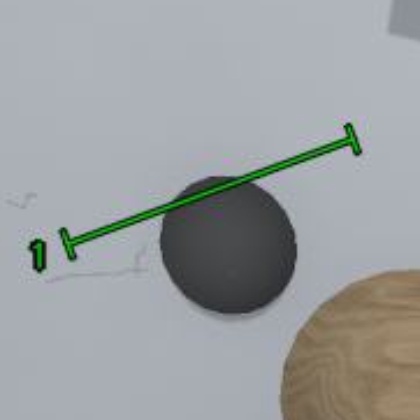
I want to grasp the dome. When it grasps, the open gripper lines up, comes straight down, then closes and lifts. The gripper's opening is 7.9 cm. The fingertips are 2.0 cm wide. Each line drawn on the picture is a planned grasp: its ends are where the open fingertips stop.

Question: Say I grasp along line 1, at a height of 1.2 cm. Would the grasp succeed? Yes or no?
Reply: No
